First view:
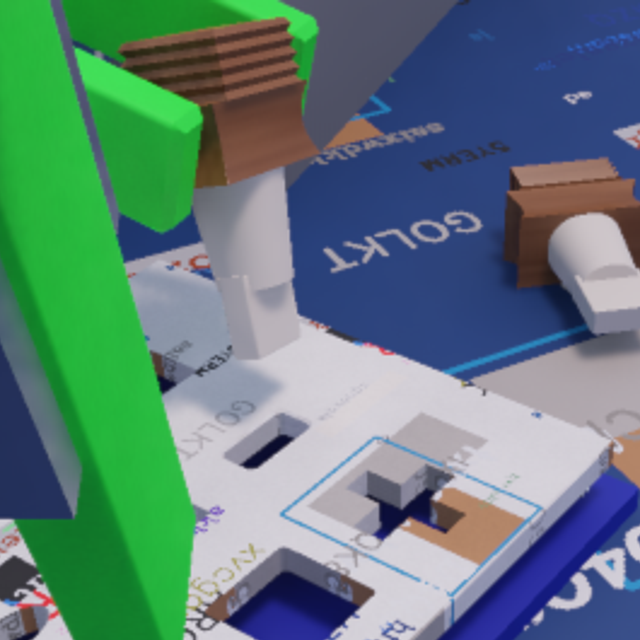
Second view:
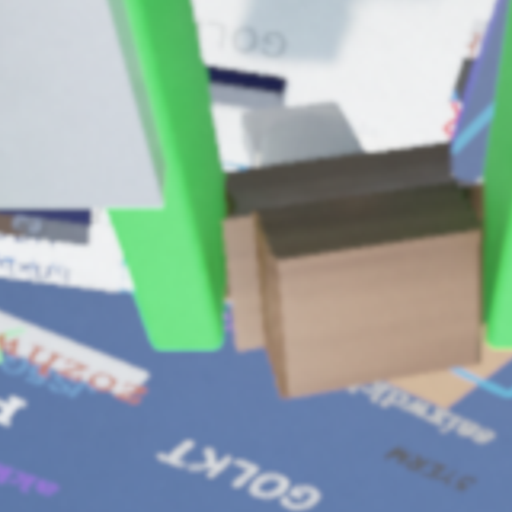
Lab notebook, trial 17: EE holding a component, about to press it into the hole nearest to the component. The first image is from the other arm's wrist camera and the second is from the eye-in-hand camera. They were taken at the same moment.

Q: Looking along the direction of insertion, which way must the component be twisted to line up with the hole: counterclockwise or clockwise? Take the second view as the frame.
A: clockwise
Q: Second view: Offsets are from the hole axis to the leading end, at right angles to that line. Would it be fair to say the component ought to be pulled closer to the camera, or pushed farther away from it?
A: pushed
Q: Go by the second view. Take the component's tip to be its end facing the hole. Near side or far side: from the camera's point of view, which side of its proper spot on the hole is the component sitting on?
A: Near side
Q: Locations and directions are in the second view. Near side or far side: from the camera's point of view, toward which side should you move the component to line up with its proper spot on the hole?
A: Far side
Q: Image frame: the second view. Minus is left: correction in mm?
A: -9.6 mm
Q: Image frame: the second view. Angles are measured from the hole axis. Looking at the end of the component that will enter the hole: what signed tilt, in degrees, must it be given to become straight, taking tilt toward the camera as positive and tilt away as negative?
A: 18°
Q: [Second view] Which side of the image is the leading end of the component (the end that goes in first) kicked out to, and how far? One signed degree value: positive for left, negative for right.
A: 12°
